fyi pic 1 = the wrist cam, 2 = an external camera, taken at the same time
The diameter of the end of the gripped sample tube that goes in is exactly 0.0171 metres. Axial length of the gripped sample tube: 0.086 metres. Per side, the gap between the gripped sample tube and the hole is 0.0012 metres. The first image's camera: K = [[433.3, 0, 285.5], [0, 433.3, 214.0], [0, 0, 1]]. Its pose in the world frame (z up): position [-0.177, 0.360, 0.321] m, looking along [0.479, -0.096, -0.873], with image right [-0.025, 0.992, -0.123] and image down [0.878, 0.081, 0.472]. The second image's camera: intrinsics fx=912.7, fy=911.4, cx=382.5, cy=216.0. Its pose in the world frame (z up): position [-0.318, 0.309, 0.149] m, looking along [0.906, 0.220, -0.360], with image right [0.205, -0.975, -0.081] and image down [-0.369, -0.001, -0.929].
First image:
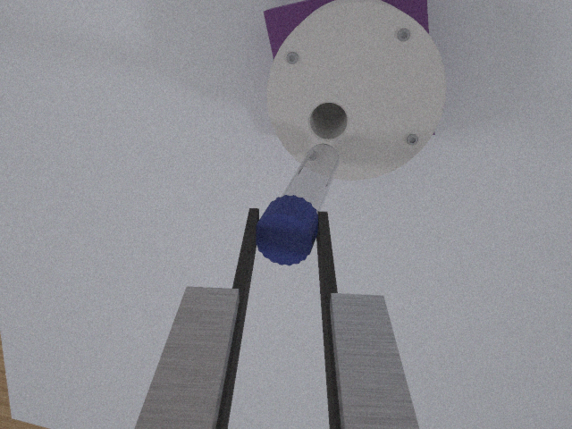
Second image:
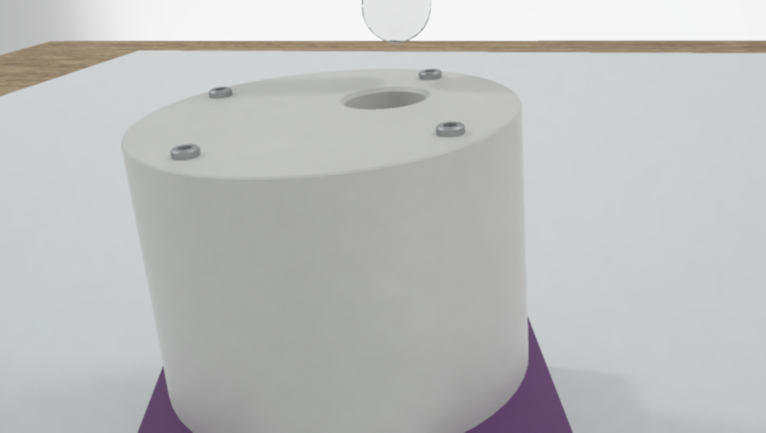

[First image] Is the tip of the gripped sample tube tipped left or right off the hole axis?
right

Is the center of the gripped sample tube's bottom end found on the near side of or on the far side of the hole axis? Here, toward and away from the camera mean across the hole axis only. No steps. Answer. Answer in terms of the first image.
far side
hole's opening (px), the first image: [328, 121]
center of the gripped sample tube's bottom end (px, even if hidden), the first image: [325, 154]
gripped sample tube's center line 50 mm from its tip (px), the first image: [304, 196]
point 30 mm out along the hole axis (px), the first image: [326, 140]
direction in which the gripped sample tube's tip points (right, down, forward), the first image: [0.25, -0.46, 0.85]
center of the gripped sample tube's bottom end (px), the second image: [394, 41]
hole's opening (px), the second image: [384, 97]
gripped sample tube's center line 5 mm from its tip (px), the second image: [395, 21]
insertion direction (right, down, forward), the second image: [0.08, 0.93, 0.36]
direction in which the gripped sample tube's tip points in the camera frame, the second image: [-0.05, 0.92, 0.38]
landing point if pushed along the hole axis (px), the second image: [397, 82]
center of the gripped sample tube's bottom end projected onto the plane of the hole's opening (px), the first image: [326, 148]

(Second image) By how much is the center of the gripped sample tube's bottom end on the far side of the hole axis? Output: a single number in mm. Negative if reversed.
14
